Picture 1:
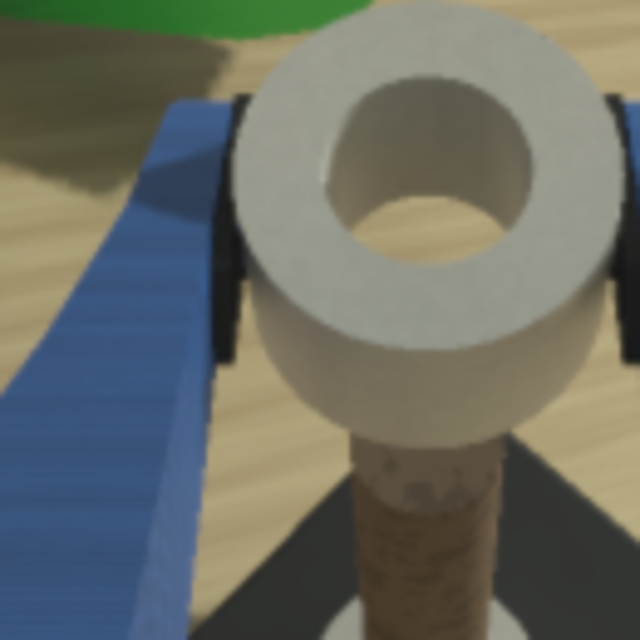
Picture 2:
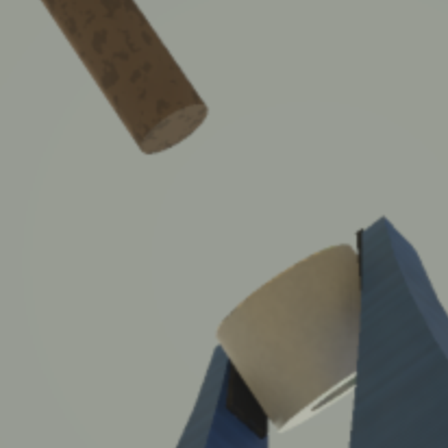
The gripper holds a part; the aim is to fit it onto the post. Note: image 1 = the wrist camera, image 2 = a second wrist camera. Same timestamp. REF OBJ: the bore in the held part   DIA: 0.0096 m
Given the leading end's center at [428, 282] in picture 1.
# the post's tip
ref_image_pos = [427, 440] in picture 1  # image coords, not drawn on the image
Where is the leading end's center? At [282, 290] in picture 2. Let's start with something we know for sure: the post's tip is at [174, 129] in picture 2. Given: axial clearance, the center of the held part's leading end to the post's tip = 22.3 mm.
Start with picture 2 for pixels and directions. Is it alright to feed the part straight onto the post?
Yes. It's lined up and straight, so push it straight on.

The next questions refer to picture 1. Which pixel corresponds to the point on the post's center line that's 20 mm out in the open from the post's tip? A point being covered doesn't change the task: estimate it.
[428, 298]

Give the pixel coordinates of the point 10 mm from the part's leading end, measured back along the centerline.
[428, 193]

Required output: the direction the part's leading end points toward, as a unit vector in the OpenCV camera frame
[0.00, 0.49, 0.87]

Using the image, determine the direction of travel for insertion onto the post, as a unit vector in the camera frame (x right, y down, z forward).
[0.00, 0.49, 0.87]

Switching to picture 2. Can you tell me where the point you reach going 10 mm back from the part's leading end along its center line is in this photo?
[334, 366]

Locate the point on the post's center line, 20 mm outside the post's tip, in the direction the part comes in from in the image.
[271, 273]

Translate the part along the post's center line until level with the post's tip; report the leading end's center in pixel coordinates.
[174, 129]

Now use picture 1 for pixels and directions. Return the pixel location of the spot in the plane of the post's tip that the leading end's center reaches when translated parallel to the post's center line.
[427, 442]
